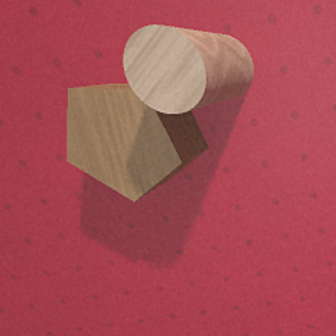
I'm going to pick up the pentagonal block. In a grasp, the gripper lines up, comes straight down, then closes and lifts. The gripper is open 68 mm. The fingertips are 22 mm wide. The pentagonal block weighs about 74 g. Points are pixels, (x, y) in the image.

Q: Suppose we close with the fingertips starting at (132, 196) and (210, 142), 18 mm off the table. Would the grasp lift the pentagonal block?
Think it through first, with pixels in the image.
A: Way in: clear.
The fingers overlap it by 24 mm from their tips.
Width at the pads: 49 mm
Once gripped, the pads press on it about 20° from head-on.
Weight: about 74 g
Center of mass: (139, 136), 24 mm horizontally from the middle of where it's gripped
The pads can hold that.
Answer: Yes
